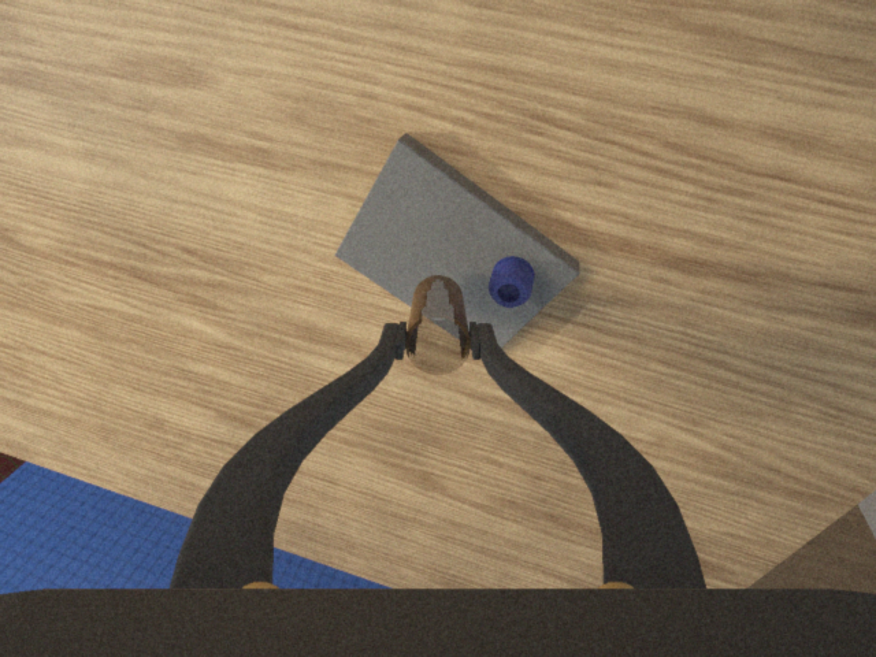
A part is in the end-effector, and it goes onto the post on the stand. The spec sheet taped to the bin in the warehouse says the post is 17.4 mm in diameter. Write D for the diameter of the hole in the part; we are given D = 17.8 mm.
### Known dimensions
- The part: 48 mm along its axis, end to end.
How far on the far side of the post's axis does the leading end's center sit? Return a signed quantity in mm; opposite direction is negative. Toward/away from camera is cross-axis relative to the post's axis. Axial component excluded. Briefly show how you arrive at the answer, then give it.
Leading end at [437, 299], post at [508, 293]
Gap along the axis ≈ 4.9 mm
Pushed straight on, it lands at [440, 293]
Its miss has a component of 22.4 px further from the camera
Scale that way ≈ 2.1 px/mm
Offset = 22.4 / 2.1 = 10.7 mm
Answer: 10.7
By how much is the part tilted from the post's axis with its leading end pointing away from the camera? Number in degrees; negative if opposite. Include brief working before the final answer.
Leading end at [437, 299]
30 mm back along its center line: [437, 325]
If it were straight, that would be at [416, 344]
The difference has a component of 21.5 px nearer to the camera
At about 2.23 px/mm, that's 21.5 / 2.23 = 9.6 mm
Its tail end leans asin(9.6 / 30) = 19° that way, so its leading end points further from the camera
Answer: 19
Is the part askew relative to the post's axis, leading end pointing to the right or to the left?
left
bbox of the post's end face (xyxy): [491, 278, 526, 307]
